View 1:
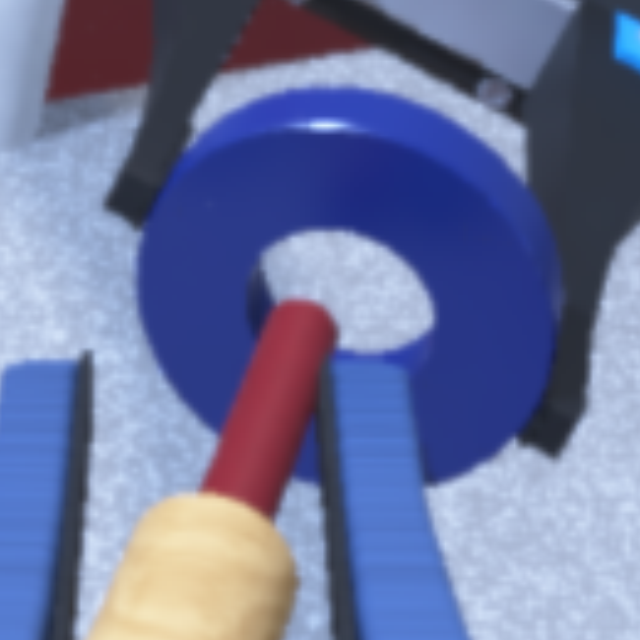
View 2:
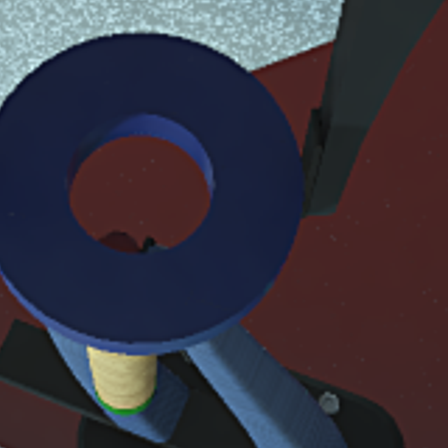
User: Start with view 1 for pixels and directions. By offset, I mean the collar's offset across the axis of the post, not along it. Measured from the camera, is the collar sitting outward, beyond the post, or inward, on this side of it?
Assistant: Outward

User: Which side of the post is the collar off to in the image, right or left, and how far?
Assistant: Right, 2.5 mm

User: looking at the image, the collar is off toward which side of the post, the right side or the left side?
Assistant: the right side
